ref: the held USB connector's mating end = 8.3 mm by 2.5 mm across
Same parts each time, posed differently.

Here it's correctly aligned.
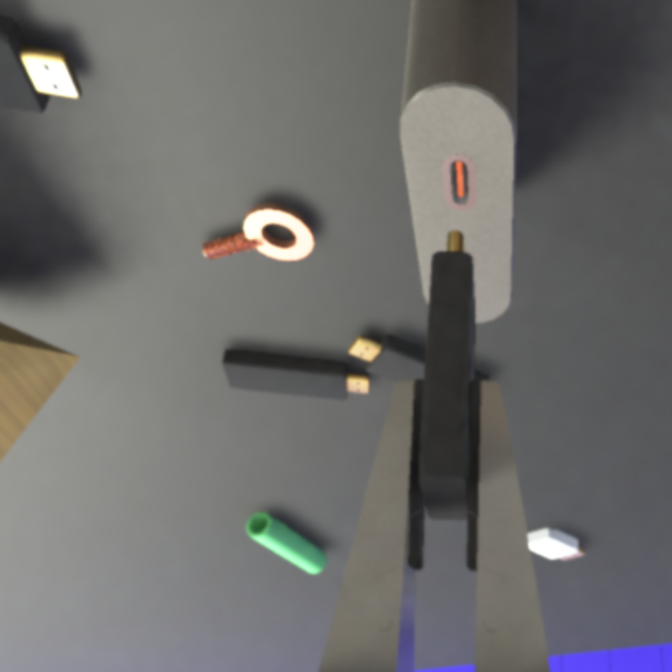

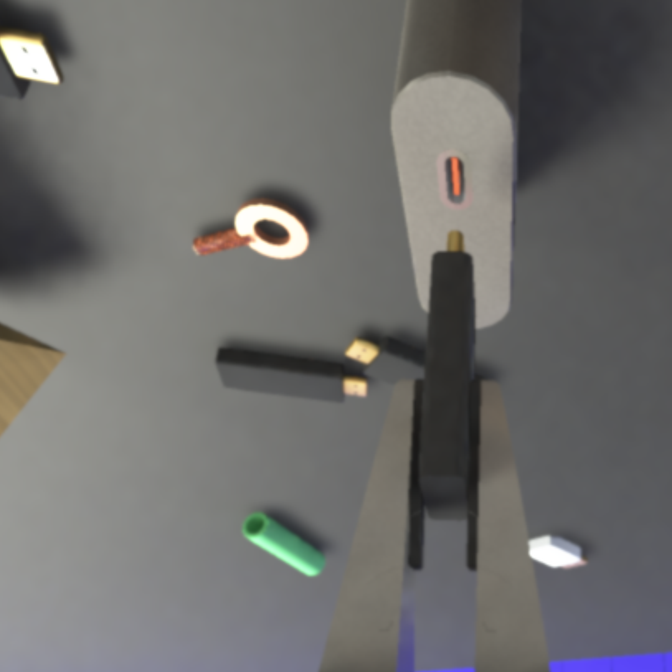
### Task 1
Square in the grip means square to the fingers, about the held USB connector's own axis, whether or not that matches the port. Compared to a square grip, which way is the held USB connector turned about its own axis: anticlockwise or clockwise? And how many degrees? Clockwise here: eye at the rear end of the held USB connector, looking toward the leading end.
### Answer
0 degrees
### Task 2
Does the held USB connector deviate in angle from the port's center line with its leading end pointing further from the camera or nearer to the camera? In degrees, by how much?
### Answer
0 degrees
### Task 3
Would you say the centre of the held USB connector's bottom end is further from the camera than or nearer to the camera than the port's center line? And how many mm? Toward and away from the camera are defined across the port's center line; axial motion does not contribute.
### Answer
5.2 mm further
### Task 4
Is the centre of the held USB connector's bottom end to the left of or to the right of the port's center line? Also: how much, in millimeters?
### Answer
1.0 mm right
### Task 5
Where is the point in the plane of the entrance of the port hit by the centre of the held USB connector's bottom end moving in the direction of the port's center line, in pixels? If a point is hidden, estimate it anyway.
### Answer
[459, 208]

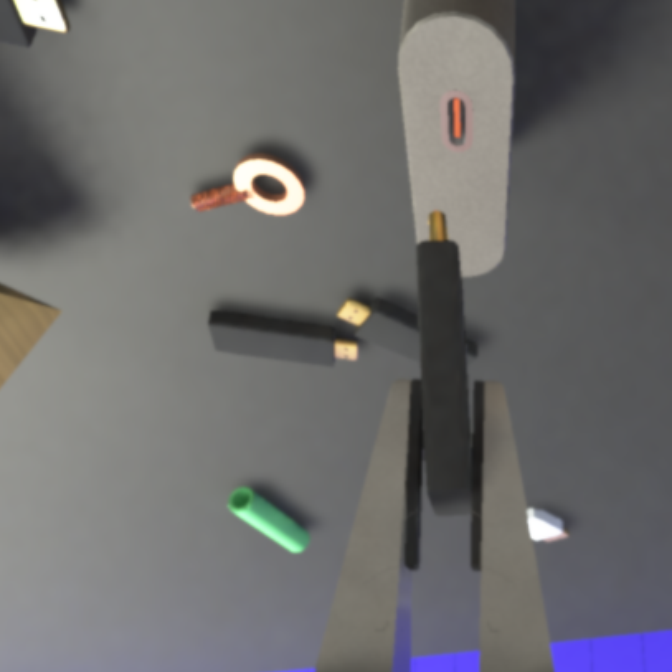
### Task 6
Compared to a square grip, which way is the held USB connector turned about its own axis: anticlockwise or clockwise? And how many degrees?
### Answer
0 degrees
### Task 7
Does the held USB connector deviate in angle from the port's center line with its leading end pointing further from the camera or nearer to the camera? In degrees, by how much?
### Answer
9 degrees nearer
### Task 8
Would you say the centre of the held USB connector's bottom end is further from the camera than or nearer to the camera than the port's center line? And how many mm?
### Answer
0.2 mm nearer
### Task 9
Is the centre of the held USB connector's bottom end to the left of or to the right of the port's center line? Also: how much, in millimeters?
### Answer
1.9 mm left
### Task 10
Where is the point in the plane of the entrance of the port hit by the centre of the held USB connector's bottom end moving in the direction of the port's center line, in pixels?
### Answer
[445, 120]

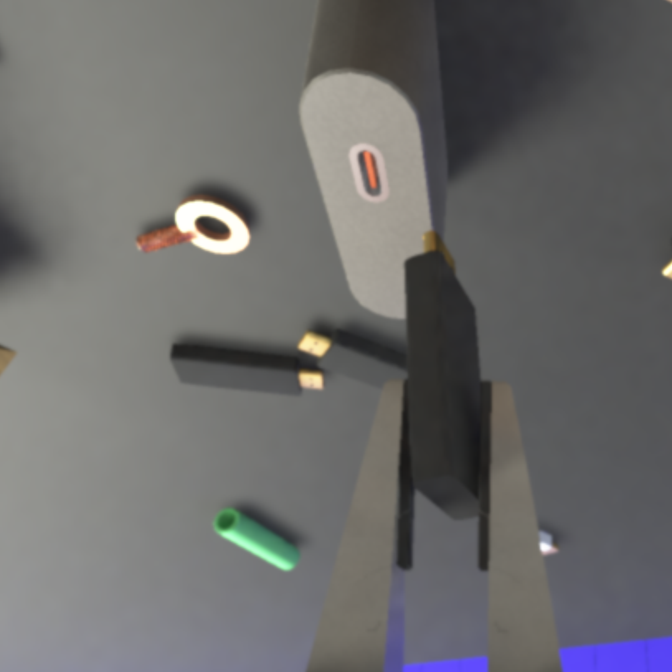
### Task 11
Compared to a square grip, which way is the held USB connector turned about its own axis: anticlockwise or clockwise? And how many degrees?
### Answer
20 degrees anticlockwise
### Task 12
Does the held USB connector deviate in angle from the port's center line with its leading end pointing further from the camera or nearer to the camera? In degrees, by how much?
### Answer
1 degree further
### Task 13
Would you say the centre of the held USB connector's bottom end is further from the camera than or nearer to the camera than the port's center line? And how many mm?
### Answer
0.2 mm further
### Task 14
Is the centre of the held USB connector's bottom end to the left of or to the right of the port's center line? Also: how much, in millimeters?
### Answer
11.5 mm right
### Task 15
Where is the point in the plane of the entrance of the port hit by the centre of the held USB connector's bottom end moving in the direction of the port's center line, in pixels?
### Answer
[442, 188]

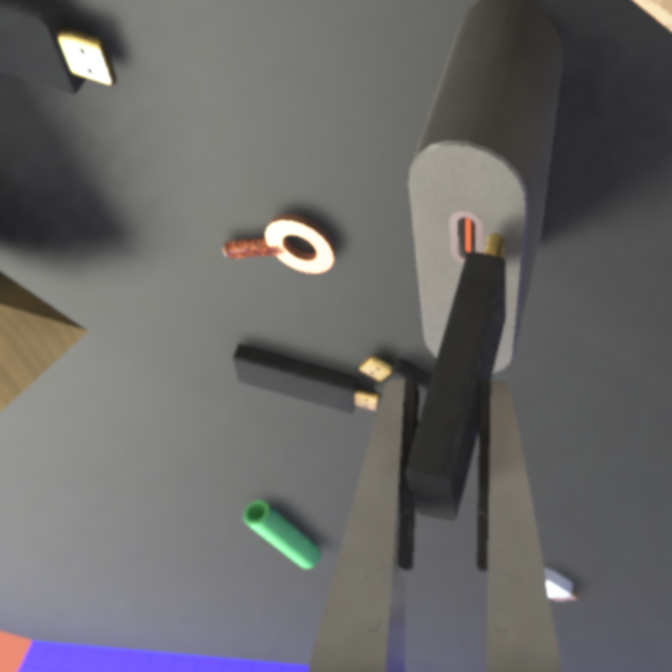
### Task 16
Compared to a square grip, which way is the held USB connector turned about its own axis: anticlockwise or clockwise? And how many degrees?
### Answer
0 degrees
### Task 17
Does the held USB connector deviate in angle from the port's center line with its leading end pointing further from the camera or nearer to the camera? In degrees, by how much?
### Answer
1 degree nearer
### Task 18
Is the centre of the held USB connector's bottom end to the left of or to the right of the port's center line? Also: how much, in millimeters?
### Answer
4.9 mm right
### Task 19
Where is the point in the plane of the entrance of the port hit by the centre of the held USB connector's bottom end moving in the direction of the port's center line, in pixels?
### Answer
[498, 246]

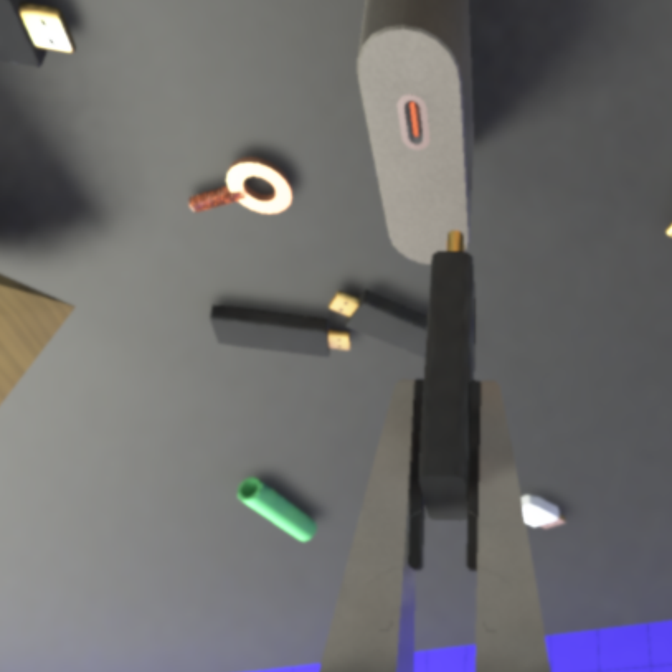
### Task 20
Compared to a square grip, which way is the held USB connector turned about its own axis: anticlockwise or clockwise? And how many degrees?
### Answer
0 degrees
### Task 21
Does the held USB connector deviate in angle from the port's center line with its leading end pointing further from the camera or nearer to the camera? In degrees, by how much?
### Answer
0 degrees
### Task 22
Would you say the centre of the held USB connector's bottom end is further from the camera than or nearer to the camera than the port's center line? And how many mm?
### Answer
6.8 mm nearer
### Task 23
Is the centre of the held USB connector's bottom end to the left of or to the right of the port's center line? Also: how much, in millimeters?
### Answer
8.4 mm right
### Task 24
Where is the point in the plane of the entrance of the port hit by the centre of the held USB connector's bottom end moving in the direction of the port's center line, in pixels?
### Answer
[463, 95]

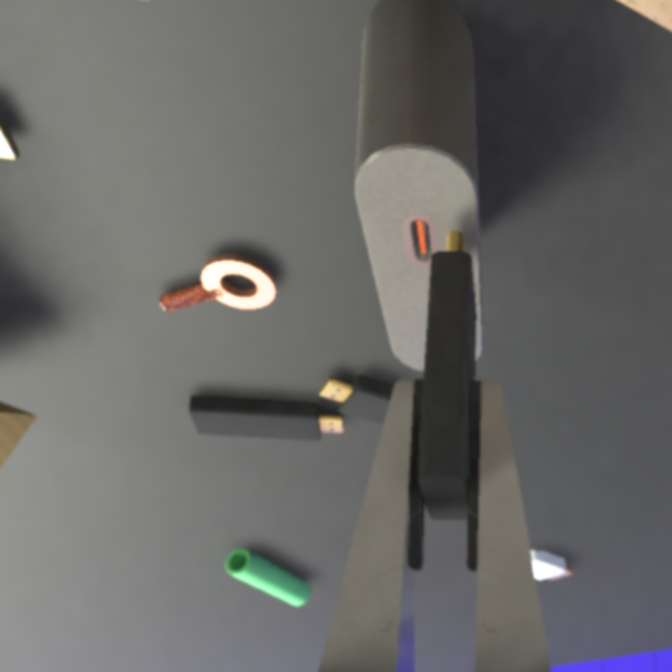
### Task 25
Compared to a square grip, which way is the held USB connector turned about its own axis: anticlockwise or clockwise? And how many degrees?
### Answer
1 degree anticlockwise
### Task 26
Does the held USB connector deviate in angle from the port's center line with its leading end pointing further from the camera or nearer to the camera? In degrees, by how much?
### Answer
0 degrees
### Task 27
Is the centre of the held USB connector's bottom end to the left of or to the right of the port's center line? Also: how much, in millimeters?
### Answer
5.4 mm right
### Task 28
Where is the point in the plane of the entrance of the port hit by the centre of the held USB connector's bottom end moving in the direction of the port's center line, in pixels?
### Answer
[456, 242]

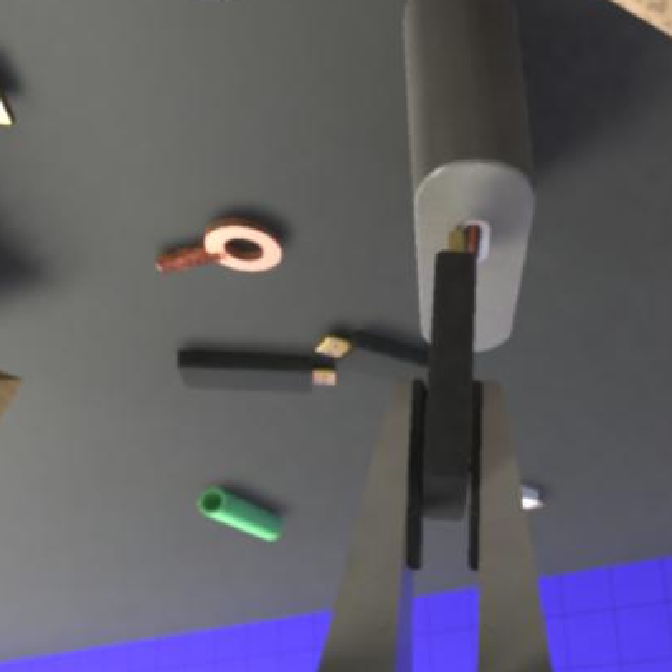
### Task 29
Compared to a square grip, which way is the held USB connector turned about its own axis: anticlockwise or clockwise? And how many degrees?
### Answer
6 degrees clockwise
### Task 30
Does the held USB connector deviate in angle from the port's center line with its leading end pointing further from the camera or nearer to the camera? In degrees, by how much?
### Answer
8 degrees further
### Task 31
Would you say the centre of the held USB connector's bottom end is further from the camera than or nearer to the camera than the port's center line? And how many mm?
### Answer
0.5 mm further
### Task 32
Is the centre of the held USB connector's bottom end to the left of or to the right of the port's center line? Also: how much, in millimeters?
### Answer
2.6 mm left
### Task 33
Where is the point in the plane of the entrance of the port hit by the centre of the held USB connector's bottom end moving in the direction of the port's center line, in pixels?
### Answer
[455, 245]
